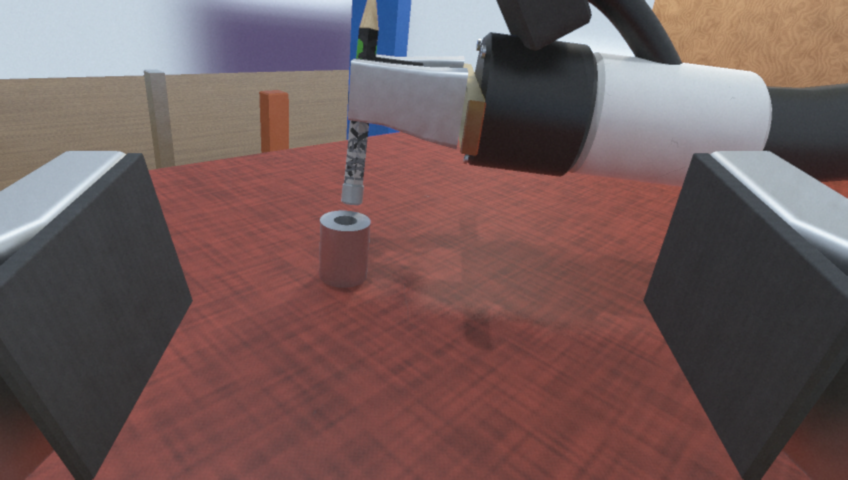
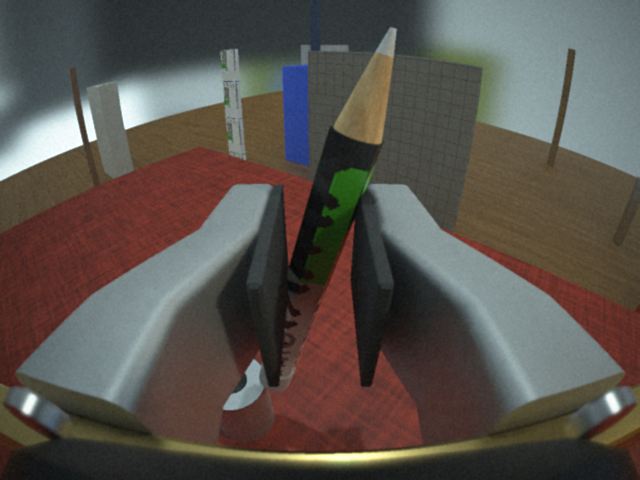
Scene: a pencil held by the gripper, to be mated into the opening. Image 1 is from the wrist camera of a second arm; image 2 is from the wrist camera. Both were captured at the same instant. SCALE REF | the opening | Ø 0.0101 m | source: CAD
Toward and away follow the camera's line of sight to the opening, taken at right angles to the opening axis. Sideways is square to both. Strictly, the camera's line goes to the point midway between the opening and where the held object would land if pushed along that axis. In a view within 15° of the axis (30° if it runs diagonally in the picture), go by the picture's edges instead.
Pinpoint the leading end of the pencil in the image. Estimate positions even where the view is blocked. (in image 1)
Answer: (351, 203)
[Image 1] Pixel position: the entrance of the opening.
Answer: (345, 220)
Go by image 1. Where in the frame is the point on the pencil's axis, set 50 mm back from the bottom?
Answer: (362, 91)
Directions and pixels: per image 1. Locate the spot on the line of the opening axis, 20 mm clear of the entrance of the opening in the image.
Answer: (347, 176)
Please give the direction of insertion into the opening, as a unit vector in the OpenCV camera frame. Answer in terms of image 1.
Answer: [-0.10, 0.90, 0.43]
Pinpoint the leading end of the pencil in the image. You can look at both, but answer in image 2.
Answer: (274, 379)
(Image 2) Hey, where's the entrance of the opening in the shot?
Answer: (231, 380)
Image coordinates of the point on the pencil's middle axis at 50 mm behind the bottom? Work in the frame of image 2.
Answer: (316, 253)
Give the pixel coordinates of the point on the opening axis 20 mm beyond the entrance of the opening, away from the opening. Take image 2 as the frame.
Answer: (217, 341)
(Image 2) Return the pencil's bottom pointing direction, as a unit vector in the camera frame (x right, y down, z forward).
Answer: [-0.27, 0.80, 0.54]
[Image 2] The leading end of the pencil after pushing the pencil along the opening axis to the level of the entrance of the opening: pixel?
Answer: (274, 383)
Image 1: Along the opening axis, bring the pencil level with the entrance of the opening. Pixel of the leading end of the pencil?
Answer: (351, 208)
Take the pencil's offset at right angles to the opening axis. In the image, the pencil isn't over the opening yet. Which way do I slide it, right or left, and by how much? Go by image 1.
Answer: Left, 2.3 mm
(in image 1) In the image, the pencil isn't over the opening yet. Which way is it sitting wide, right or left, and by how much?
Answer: Right, 2.3 mm
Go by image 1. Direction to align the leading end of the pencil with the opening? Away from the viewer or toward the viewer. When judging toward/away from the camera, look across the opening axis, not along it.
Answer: Toward
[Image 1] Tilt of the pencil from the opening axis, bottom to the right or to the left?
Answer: Left
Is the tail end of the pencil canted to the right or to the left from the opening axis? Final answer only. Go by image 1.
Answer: Right
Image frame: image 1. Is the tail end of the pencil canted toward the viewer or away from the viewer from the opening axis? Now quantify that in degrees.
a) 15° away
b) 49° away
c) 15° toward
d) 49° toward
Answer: a
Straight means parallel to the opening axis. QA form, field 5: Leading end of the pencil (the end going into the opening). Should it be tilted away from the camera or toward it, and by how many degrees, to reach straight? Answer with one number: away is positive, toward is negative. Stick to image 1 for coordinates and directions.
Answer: 15°
